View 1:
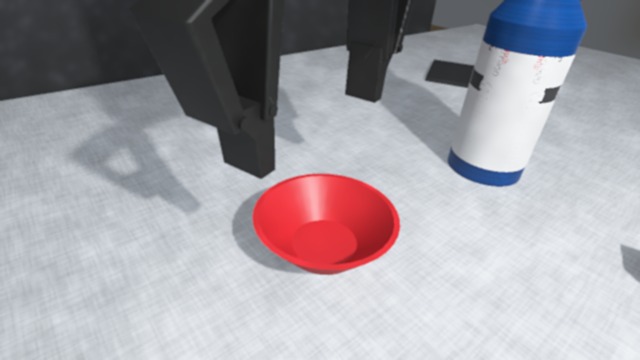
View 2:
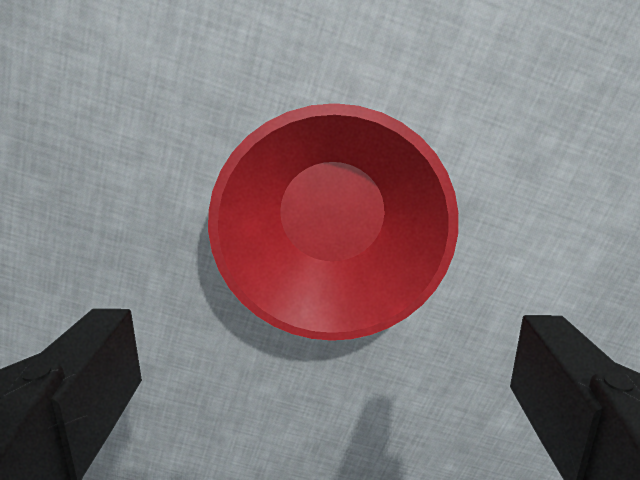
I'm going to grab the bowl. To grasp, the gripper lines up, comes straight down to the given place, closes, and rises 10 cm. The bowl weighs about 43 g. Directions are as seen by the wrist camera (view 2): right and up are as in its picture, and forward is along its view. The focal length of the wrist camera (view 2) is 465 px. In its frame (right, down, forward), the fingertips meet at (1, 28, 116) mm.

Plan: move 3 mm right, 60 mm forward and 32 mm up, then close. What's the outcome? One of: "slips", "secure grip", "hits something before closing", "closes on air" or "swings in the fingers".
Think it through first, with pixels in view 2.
Open fingertips: (205, 227) and (456, 230)
Their height above the table: 14 mm
Way in: clear.
The fingers overlap it by 13 mm from their tips.
Width at the pads: 87 mm
Once gripped, the pads press on it head-on.
Weight: about 43 g
Center of mass: (332, 219), 3 mm horizontally from the middle of where it's gripped
The pads can hold that.
Answer: secure grip
